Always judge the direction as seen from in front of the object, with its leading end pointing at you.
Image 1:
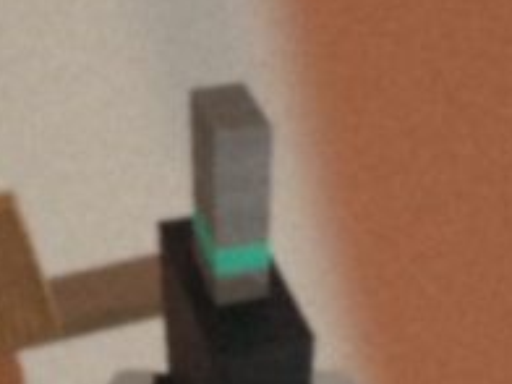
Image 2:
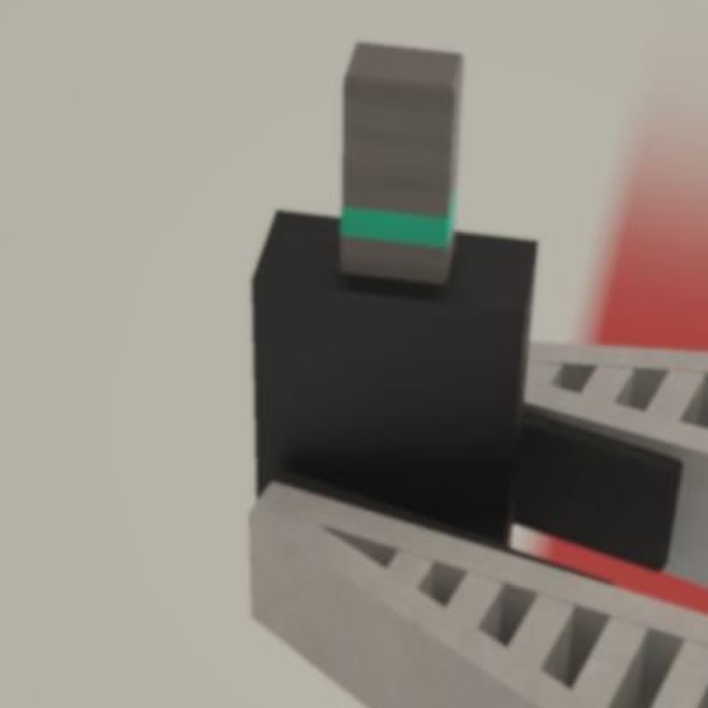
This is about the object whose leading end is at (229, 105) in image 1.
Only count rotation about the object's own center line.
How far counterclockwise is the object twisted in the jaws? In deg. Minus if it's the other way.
16

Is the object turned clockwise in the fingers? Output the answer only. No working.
No
